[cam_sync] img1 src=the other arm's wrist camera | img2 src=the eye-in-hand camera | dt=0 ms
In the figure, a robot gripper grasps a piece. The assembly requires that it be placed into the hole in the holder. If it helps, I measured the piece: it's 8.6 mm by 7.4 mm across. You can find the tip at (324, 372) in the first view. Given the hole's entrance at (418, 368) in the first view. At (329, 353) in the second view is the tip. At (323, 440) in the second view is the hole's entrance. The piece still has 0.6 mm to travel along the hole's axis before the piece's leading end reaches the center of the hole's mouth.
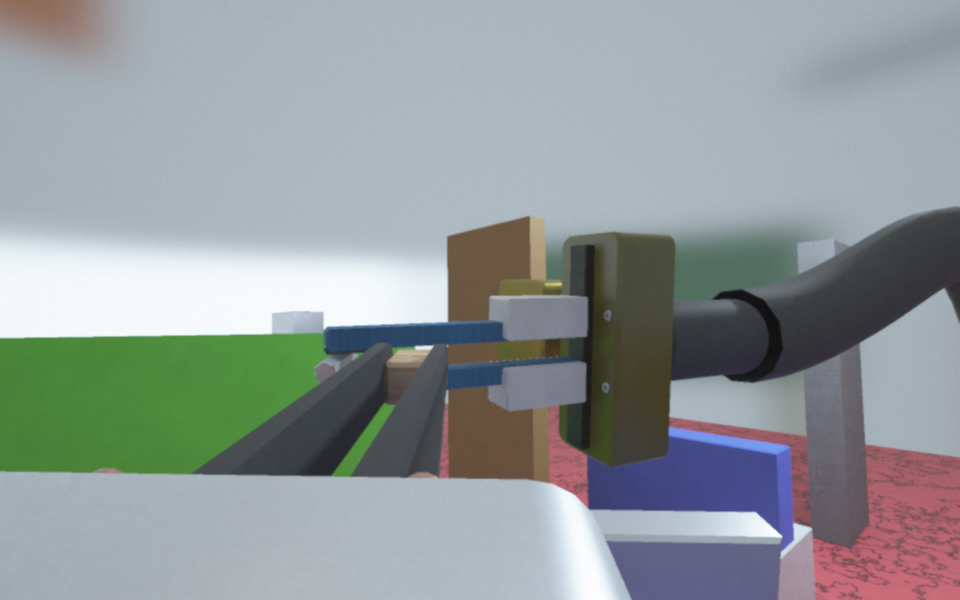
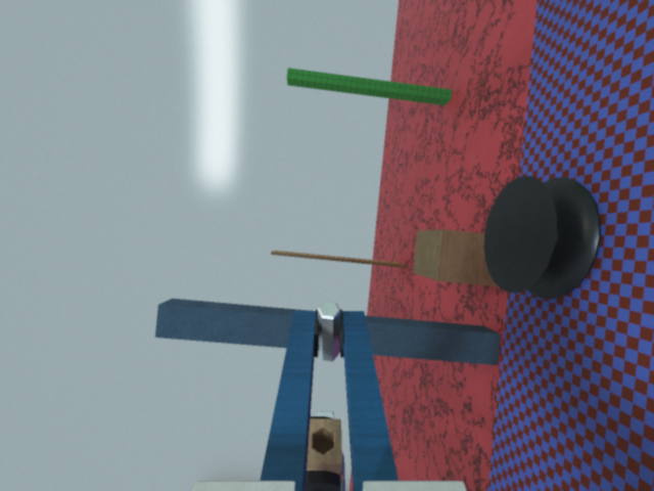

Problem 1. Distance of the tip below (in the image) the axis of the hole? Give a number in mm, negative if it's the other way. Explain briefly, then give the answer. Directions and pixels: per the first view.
Tip at (324, 372), hole at (418, 368)
Gap along the axis ≈ 0.6 mm
Pushed straight in, it lands at (324, 372)
Its miss has a component of 5.0 px toward the bottom of the picture
Scale that way ≈ 2.76 px/mm
Offset = 5.0 / 2.76 = 1.8 mm
So: +1.8
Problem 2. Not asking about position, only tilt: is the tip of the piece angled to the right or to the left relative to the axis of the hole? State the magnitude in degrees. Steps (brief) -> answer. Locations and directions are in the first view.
Tip at (324, 372)
30 mm back along its center line: (348, 357)
If it were straight, that would be at (348, 356)
The difference has a component of 0.0 px to the right
At about 2.37 px/mm, that's 0.0 / 2.37 = 0.0 mm
Its rear end leans asin(0.0 / 30) = 0° that way
So: 0°
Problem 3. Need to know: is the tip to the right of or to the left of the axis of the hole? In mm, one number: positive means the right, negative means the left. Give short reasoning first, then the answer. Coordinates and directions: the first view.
Tip at (324, 372), hole at (418, 368)
Gap along the axis ≈ 0.6 mm
Pushed straight in, it lands at (324, 372)
Its miss has a component of 94.4 px to the left
Scale that way ≈ 2.79 px/mm
Offset = 94.4 / 2.79 = 33.8 mm
So: -33.8
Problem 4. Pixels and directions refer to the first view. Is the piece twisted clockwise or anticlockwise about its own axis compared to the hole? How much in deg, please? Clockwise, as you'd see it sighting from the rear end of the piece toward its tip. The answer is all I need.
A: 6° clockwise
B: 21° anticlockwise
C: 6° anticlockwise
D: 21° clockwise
B
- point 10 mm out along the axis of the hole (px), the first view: (422, 362)
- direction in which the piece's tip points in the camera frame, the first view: [-0.01, 0.06, -1.00]
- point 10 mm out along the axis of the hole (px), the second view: (322, 429)
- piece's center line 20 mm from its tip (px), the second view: (329, 327)
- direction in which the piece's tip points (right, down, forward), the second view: [0.00, 0.74, 0.67]
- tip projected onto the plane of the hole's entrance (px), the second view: (329, 354)
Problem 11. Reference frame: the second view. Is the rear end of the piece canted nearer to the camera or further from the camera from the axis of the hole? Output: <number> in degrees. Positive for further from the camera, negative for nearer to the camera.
0
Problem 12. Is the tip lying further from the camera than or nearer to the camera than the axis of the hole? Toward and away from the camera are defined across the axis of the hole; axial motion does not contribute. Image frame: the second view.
further
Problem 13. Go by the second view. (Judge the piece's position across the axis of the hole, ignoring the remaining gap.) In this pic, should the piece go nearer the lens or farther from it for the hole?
Nearer
